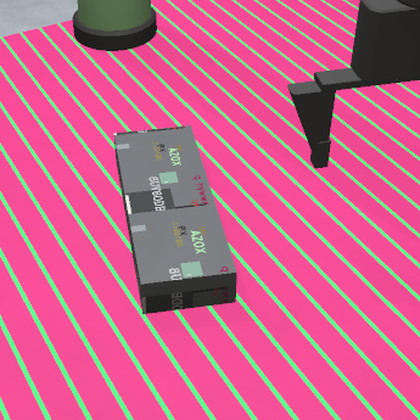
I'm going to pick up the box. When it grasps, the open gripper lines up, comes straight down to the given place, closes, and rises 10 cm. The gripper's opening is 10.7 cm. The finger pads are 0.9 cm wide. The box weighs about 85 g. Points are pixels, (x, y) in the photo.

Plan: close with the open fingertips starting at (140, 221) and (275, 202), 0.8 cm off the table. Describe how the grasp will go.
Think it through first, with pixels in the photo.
Way in: a finger hits the box at (136, 196).
Answer: A finger hits the box on the way in.
